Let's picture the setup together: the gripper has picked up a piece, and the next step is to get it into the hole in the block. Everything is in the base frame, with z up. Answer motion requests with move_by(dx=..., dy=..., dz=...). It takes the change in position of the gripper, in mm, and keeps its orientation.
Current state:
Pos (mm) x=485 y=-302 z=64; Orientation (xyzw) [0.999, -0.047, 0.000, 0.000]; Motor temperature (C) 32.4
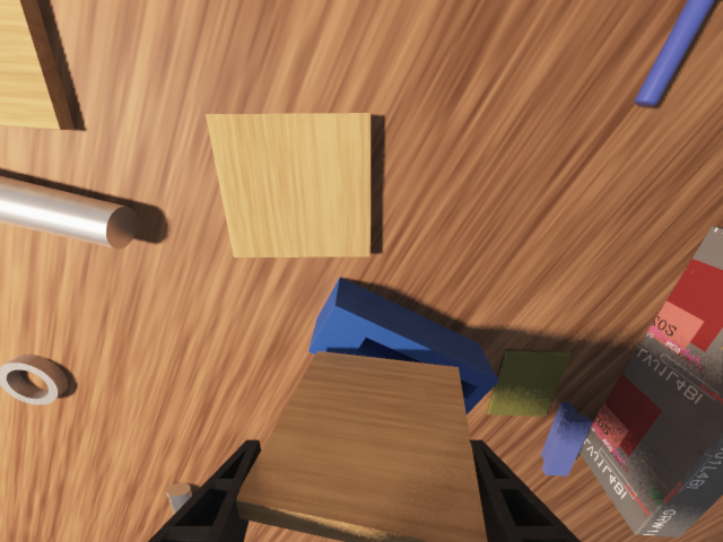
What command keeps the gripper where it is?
move_by(dx=0, dy=0, dz=0)
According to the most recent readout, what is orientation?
[0.999, -0.047, 0.000, 0.000]
